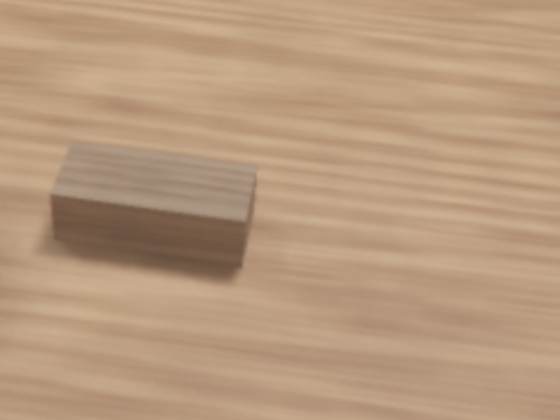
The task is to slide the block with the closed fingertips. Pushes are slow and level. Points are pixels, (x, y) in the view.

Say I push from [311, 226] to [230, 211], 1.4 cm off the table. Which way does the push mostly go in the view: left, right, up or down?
left

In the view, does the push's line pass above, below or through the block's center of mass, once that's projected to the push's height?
Through it

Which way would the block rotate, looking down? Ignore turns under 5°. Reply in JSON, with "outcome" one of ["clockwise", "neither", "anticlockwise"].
{"outcome": "neither"}
